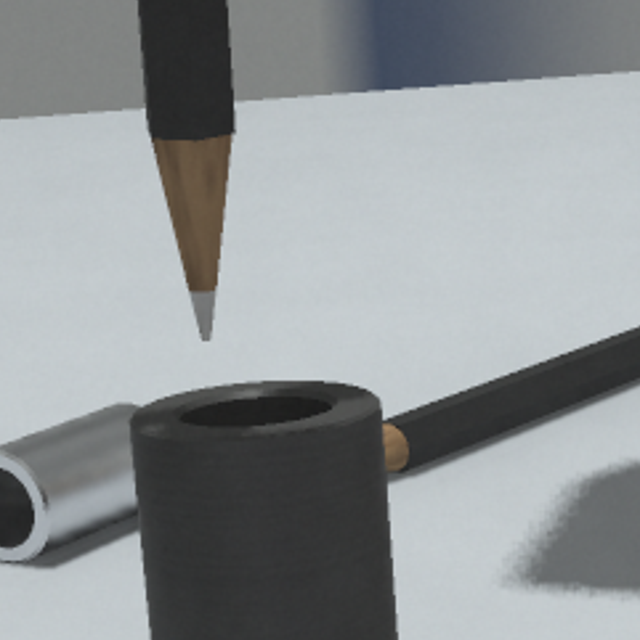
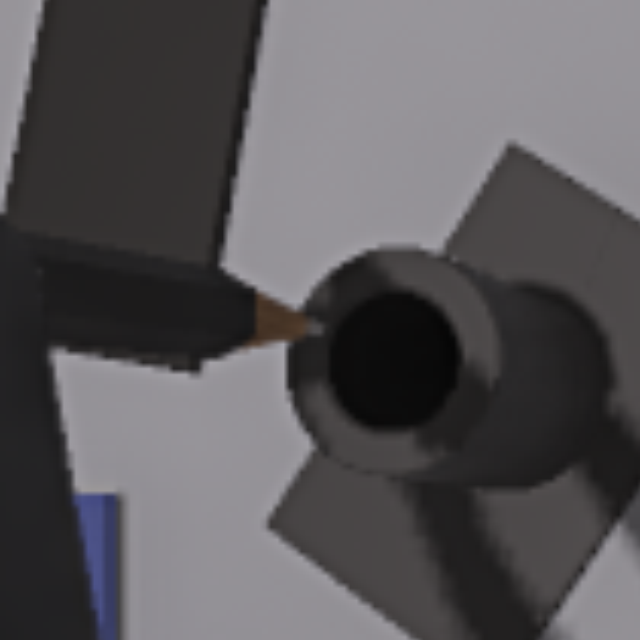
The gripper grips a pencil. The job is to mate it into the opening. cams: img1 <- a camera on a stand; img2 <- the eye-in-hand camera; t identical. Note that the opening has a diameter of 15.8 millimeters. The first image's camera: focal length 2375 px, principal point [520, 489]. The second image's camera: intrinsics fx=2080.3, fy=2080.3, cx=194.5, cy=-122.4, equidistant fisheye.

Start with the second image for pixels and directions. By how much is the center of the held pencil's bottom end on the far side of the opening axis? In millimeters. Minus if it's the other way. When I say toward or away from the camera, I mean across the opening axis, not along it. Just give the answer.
+5.5
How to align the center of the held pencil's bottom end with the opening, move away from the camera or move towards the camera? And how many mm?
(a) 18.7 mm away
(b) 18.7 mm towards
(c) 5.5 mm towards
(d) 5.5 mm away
c
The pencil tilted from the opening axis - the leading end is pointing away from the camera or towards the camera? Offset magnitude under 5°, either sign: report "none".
none
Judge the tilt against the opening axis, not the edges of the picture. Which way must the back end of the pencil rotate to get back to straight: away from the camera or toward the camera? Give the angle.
Toward the camera, 3.5°
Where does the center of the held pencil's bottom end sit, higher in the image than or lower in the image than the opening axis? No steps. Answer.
Higher
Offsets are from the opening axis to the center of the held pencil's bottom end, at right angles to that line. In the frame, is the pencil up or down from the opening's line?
It's up from the line in the frame.
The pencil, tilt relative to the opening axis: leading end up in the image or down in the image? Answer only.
Up
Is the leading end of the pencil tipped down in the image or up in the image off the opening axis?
Up
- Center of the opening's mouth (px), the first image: [255, 407]
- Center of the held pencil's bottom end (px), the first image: [206, 339]
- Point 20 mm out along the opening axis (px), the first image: [238, 215]
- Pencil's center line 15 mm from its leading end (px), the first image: [195, 194]
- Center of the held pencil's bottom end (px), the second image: [320, 328]
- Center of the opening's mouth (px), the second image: [390, 360]
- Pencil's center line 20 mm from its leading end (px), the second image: [227, 315]
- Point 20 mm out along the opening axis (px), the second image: [318, 340]
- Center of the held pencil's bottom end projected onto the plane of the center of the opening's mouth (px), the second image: [350, 337]
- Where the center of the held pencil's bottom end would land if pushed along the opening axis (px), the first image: [213, 418]
